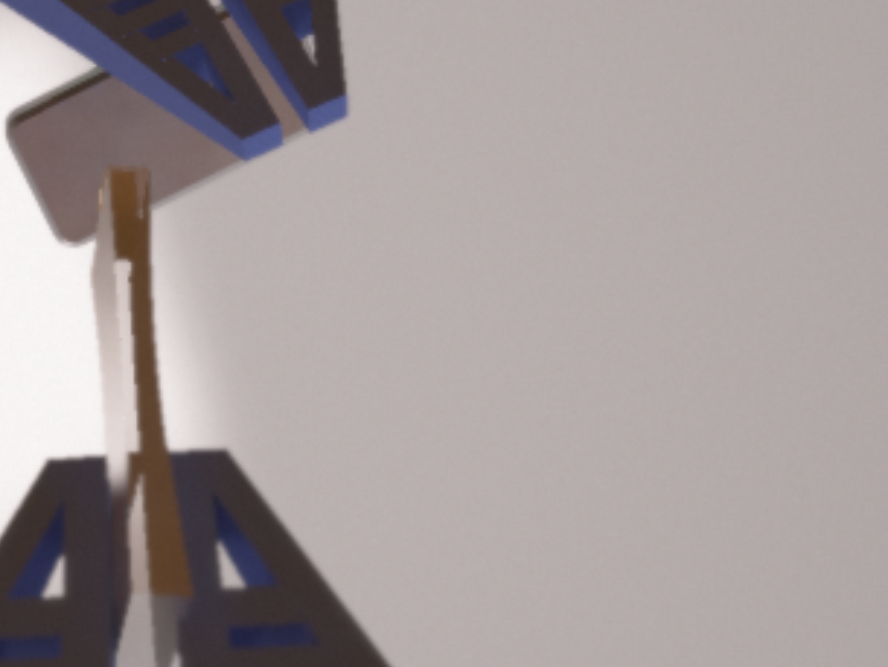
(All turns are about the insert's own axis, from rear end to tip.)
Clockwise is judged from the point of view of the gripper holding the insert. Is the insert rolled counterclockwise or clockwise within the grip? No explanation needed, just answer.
Clockwise
